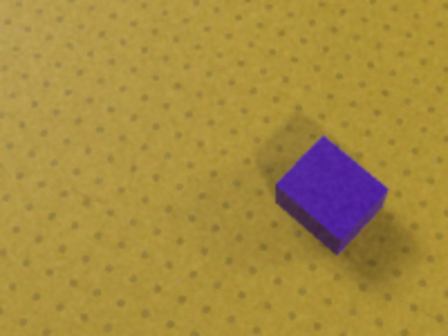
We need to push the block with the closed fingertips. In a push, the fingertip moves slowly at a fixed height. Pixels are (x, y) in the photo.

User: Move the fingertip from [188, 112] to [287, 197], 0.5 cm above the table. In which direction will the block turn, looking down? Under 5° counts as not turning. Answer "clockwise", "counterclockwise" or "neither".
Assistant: counterclockwise
